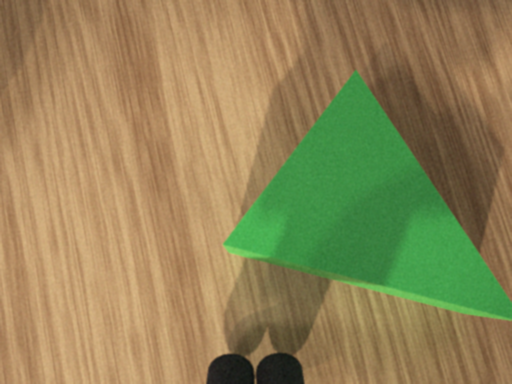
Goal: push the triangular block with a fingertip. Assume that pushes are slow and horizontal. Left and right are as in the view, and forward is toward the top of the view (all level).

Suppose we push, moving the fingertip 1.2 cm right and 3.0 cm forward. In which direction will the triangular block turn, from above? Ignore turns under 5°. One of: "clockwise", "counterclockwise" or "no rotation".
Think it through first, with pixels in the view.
The push goes from (255, 372) to (305, 235).
In the view, it goes mostly up.
The center of mass is at (352, 216). Projected to the push's height, it's at (347, 220).
The push's line passes left of the center of mass.
Pushing up, left of the center of mass, turns it clockwise.
Answer: clockwise

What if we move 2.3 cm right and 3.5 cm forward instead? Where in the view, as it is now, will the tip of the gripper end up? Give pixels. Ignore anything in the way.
(355, 213)
